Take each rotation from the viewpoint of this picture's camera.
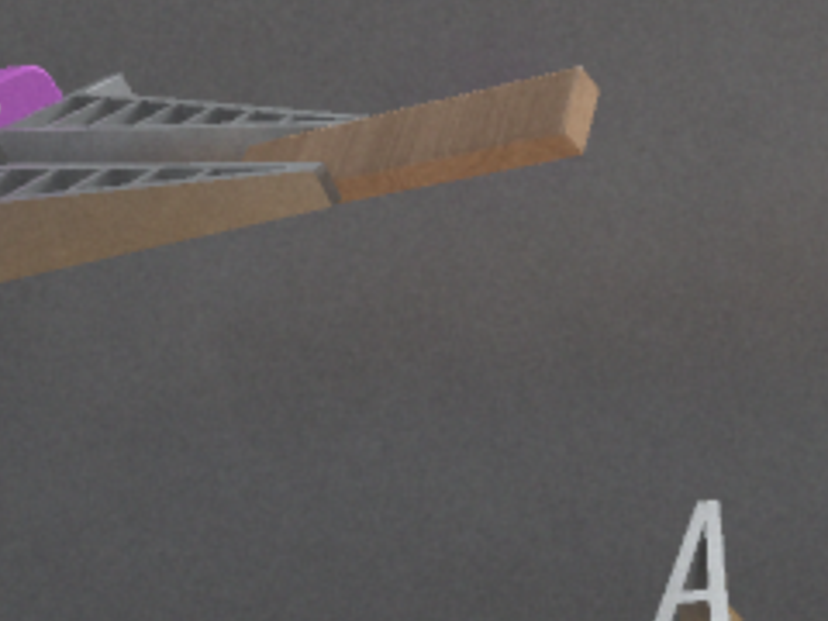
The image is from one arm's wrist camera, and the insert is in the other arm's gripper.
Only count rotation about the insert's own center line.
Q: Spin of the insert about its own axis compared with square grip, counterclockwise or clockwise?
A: Counterclockwise
